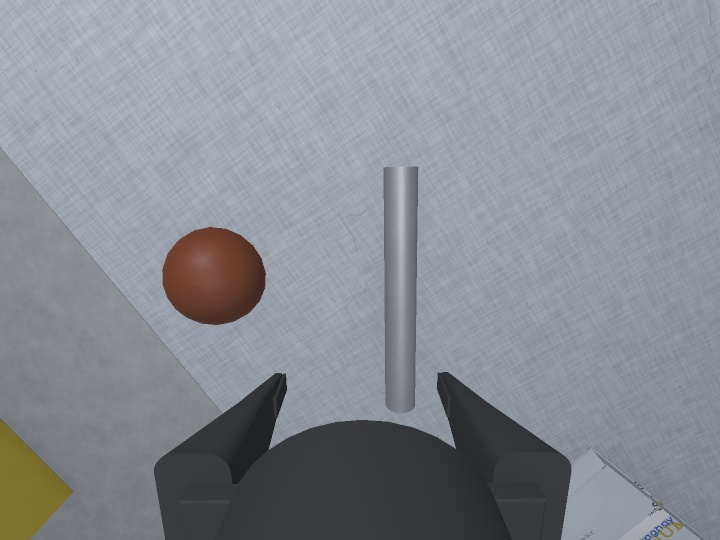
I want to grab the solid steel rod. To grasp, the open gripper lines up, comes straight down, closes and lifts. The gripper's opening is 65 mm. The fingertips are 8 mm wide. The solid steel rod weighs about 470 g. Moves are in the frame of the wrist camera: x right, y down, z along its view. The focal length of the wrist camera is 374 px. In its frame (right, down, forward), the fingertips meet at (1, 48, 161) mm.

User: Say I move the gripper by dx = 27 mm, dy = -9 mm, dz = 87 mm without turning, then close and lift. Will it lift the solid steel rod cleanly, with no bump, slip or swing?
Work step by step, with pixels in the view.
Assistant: Open fingertips: (353, 328) and (450, 327)
Their height above the table: 19 mm
Way in: clear.
The fingers overlap it by 2 mm from their tips.
They meet a corner or a slope.
That's too steep for friction to hold.
Answer: No.

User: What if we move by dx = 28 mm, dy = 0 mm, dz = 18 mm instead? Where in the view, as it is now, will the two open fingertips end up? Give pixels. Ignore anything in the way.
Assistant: (351, 370) and (487, 369)

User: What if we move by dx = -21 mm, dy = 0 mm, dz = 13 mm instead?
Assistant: (246, 373) and (385, 372)
